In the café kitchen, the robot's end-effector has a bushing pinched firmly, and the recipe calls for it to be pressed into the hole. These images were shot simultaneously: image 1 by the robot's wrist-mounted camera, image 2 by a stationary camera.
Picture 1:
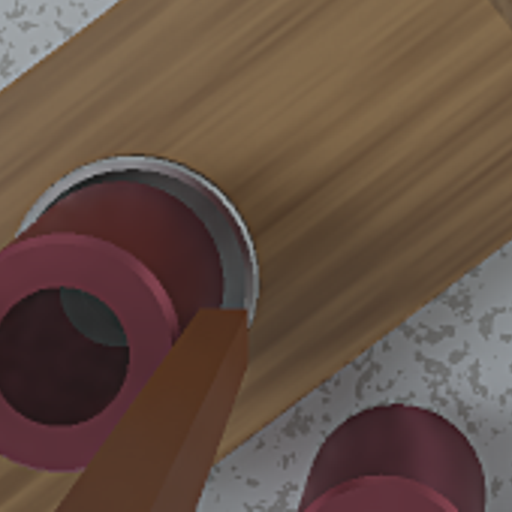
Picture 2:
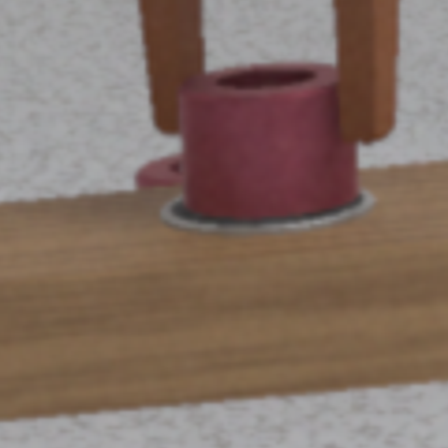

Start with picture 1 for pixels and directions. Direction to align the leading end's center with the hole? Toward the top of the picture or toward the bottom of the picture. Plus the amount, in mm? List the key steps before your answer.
Leading end at x=119, y=285, hole at x=130, y=284
Gap along the axis ≈ 1.1 mm
Pushed straight in, it lands at x=122, y=282
Its miss has a component of 1.9 px toward the top of the picture
Scale that way ≈ 7.62 px/mm
Offset = 1.9 / 7.62 = 0.2 mm
Final answer: Down, 0.2 mm

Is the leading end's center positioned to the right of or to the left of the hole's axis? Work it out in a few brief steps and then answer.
Leading end at x=119, y=285, hole at x=130, y=284
Gap along the axis ≈ 1.1 mm
Pushed straight in, it lands at x=122, y=282
Its miss has a component of 8.2 px to the left
Scale that way ≈ 7.58 px/mm
Offset = 8.2 / 7.58 = 1.1 mm
Final answer: Left
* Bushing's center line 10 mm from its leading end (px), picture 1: x=90, y=320
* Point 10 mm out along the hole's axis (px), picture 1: x=102, y=318
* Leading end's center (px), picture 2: x=271, y=197
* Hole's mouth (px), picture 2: x=266, y=203
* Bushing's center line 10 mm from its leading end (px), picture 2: x=268, y=135
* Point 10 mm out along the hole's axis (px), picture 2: x=263, y=141
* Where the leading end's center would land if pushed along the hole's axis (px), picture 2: x=271, y=204
